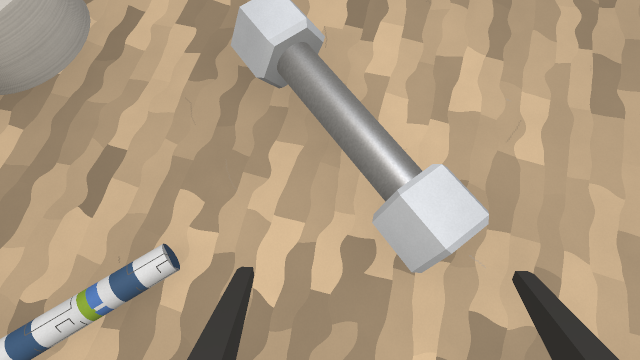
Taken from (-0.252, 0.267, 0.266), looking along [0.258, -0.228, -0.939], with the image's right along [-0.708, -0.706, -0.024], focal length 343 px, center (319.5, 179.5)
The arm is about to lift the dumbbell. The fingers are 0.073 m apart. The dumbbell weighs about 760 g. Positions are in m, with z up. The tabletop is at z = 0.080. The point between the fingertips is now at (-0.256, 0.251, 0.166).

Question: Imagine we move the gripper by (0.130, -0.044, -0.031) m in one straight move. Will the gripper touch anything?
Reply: No.

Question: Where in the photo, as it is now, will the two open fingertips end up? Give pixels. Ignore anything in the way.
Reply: (160, 22) and (306, 21)

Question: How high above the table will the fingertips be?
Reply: 0.055 m

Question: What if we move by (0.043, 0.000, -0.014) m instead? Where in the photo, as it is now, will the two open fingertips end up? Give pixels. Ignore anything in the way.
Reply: (183, 188) and (388, 190)

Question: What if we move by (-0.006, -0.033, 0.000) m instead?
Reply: (349, 205) and (596, 207)
